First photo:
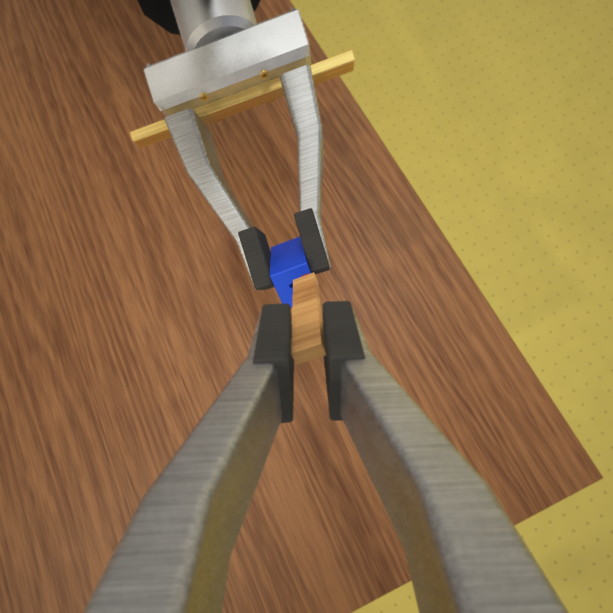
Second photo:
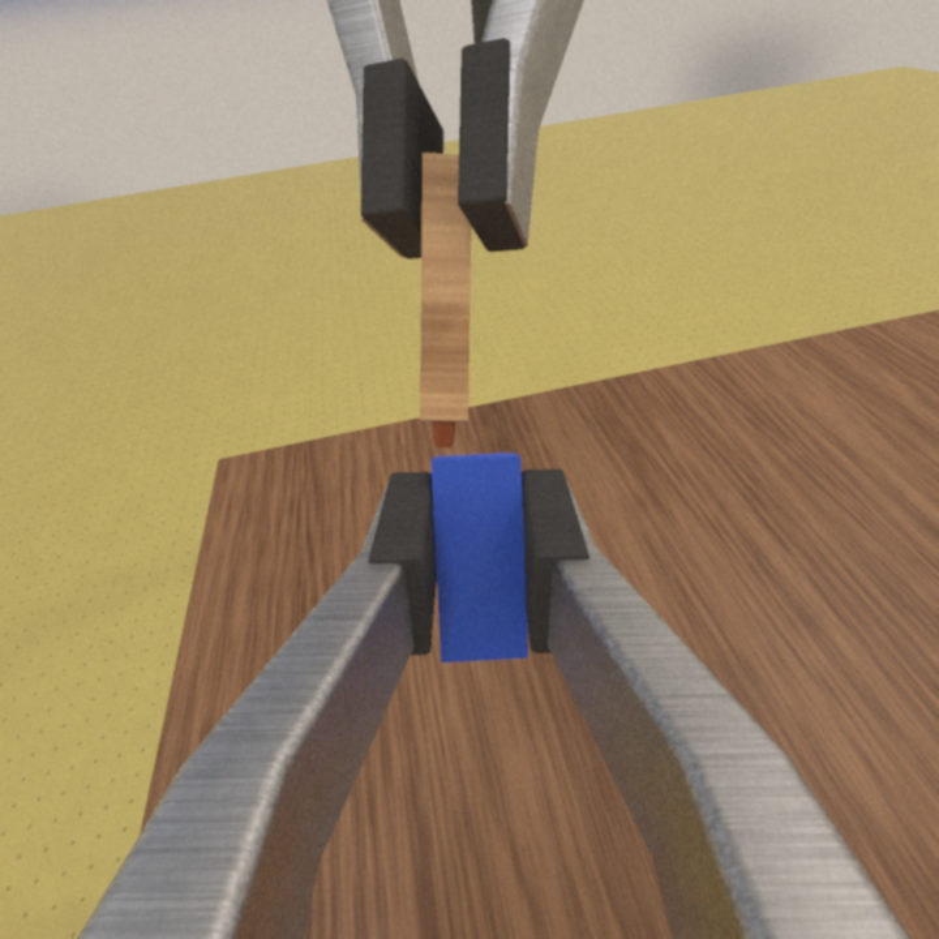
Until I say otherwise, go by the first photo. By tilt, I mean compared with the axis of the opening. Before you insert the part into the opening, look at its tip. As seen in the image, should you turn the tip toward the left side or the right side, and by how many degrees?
The left side, 3.4 degrees

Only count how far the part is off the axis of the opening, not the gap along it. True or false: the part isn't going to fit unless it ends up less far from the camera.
False

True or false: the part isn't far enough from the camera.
True

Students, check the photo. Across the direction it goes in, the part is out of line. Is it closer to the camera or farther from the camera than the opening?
Closer

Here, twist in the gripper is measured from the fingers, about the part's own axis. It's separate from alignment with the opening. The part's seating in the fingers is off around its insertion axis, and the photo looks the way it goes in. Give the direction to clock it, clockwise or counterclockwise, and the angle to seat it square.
clockwise, 18.8°

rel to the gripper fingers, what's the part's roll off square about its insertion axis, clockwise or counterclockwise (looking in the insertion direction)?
counterclockwise

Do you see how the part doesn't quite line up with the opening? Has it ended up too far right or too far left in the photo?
It's ended up too far right.

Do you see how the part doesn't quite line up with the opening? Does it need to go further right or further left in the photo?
It needs to go further left.
